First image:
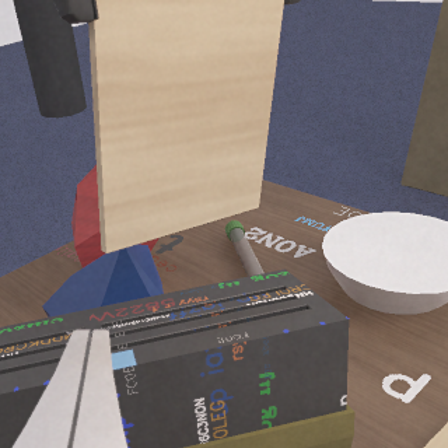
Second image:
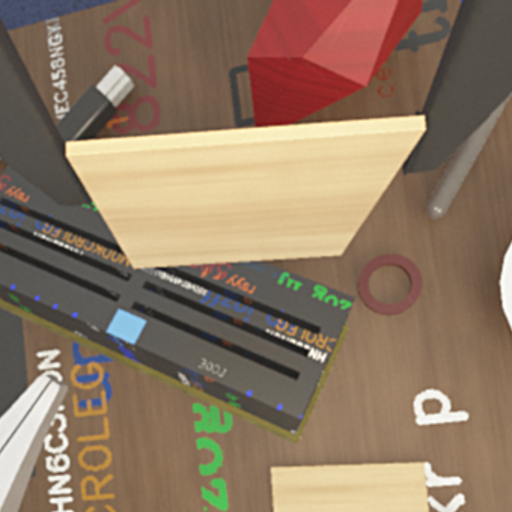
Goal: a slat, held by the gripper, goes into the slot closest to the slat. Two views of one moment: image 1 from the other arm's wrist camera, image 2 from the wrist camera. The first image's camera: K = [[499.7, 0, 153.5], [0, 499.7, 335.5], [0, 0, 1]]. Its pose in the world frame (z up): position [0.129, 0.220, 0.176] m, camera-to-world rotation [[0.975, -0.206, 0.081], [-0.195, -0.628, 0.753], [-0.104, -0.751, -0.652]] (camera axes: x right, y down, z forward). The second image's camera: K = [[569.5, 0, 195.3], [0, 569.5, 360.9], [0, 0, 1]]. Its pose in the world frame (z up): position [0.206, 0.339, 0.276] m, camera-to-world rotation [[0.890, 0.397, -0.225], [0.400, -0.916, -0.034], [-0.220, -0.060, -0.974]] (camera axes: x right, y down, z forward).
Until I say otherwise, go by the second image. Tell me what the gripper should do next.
Tilt the slat's tail end 3 degrees left and 10 degrees farther from the camera, pivoting on its leading end. Twist it 28 degrees clockwise, as seen from its tail end. Move the slat 2.3 mm left and 1.4 mm closer to the camera. Then guide it straight in.
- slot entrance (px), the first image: (195, 306)
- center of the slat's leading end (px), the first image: (187, 227)
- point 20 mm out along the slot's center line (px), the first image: (188, 253)
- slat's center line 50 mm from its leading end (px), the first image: (195, 60)
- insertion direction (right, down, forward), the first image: [0.15, 0.88, 0.45]
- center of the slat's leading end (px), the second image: (236, 257)
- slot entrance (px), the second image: (234, 295)
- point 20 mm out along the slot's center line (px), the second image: (231, 273)
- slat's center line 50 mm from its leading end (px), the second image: (239, 198)
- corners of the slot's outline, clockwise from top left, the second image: (156, 259), (321, 327), (317, 334), (152, 266)
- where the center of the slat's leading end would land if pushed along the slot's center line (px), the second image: (239, 291)
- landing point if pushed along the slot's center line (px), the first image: (197, 302)
